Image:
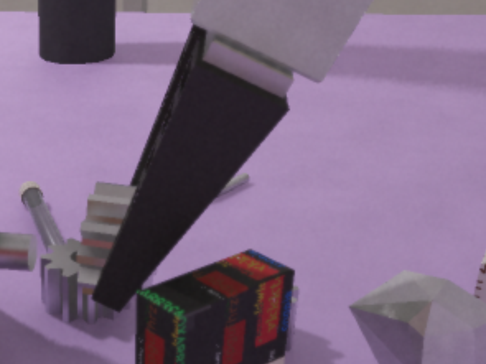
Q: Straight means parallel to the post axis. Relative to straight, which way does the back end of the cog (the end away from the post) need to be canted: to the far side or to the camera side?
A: Far side
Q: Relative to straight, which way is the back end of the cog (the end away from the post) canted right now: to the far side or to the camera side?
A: Camera side
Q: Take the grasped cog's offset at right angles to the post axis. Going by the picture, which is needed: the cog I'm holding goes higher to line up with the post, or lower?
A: lower
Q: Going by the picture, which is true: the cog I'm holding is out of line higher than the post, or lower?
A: higher
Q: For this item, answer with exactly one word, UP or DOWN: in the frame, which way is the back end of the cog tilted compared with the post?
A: DOWN
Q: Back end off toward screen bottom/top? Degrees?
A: Toward screen bottom, 4°
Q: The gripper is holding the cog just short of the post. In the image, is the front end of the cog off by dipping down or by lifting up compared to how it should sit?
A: up
